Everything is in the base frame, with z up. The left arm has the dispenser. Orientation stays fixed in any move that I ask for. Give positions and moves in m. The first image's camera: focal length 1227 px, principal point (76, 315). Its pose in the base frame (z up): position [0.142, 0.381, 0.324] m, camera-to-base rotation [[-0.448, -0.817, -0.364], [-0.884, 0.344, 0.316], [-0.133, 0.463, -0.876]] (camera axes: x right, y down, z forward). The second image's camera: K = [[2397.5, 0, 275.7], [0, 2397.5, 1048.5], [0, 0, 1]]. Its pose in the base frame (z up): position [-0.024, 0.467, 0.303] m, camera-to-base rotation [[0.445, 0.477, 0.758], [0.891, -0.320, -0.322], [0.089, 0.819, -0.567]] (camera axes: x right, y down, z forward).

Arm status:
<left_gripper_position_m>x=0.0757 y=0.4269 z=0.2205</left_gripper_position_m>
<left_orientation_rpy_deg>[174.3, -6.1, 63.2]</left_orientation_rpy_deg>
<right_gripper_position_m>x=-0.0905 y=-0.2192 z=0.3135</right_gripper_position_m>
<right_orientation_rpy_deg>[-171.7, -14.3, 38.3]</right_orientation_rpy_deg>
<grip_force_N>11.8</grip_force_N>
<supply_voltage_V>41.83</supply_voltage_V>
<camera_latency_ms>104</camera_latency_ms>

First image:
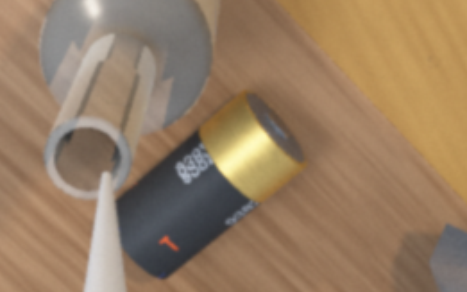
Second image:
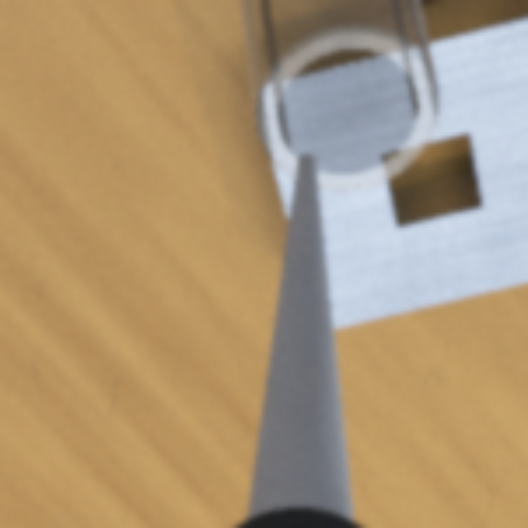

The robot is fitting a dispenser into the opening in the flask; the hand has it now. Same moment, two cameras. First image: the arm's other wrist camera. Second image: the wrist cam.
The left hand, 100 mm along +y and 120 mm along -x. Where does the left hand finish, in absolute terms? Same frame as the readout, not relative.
x=-0.0443 y=0.5269 z=0.2205
